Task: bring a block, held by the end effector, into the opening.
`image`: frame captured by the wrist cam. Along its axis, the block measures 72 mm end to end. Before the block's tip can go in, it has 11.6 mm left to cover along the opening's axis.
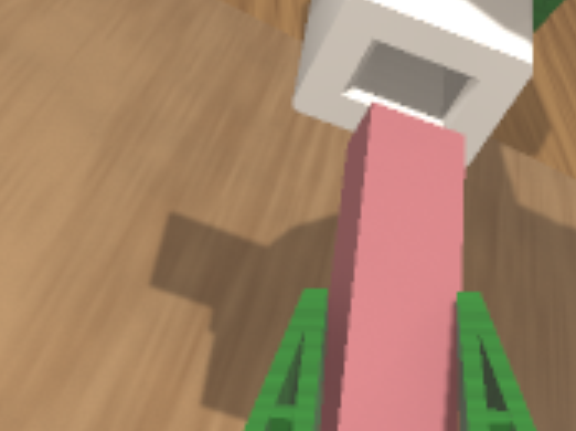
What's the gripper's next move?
It's lined up and straight, so push it straight in.

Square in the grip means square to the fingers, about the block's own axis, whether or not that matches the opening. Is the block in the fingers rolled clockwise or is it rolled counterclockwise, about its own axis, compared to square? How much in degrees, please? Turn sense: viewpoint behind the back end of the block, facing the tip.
23° clockwise

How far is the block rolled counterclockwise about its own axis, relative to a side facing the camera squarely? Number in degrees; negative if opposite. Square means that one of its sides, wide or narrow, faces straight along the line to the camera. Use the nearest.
-21
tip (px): x=405, y=138
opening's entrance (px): x=410, y=87
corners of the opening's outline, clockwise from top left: x=377, y=47, x=470, y=82, x=441, y=125, x=351, y=92
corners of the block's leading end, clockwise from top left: x=372, y=100, x=465, y=134, x=437, y=174, x=347, y=142
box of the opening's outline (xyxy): [351, 47, 470, 125]
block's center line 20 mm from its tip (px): x=398, y=238
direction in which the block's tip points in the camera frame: [0.07, -0.70, 0.71]
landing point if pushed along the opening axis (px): x=410, y=87
